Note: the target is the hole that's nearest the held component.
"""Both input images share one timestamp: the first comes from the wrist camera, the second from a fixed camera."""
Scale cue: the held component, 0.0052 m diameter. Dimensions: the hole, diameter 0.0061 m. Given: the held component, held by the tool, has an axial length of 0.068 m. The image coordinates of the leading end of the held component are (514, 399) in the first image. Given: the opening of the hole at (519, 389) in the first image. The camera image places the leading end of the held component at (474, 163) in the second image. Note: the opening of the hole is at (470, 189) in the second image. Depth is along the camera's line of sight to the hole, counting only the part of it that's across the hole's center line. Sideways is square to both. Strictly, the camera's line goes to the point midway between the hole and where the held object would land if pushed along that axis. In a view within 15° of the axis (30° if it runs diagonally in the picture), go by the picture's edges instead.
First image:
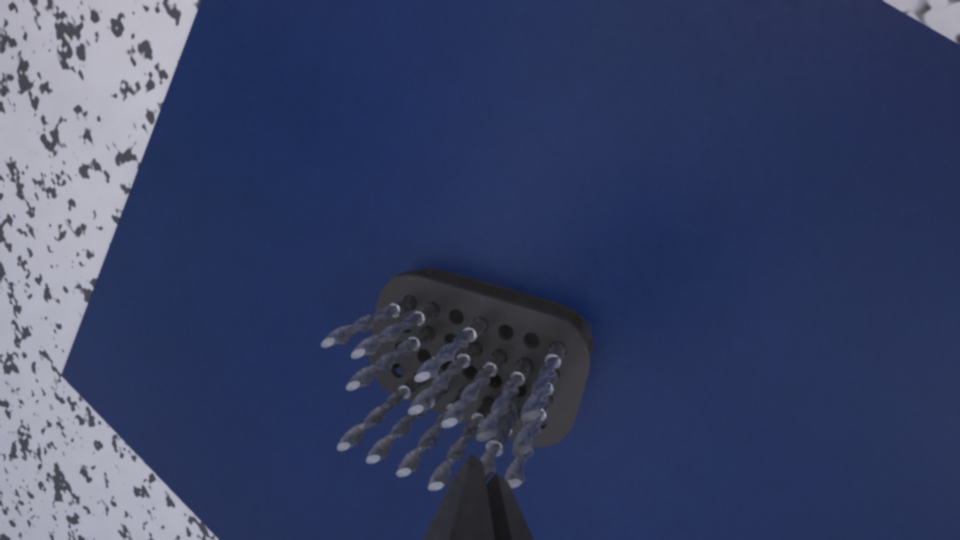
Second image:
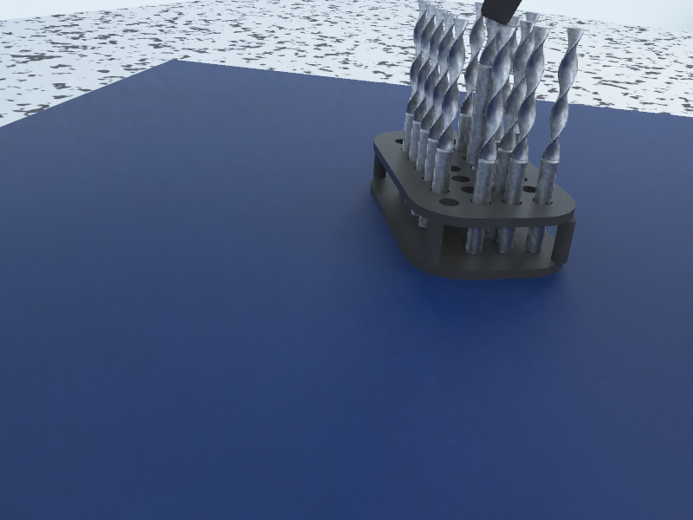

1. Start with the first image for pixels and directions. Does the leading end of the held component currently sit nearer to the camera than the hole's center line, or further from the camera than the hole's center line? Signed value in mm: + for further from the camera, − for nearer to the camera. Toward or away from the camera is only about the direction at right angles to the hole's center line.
0.0

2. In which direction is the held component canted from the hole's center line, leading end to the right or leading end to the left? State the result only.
left

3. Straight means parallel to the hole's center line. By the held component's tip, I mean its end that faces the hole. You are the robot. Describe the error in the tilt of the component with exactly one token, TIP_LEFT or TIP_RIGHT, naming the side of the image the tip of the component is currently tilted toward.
TIP_LEFT
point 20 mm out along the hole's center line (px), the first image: (505, 414)
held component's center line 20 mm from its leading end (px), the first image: (501, 429)
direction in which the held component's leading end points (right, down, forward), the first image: [0.26, -0.19, 0.95]
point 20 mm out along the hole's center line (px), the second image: (479, 128)
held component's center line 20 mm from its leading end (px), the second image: (482, 100)
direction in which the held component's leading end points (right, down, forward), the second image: [-0.04, 0.87, 0.49]
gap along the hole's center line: 8.8 mm
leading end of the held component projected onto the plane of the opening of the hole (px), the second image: (470, 190)
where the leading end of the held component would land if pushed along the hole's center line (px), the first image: (519, 389)
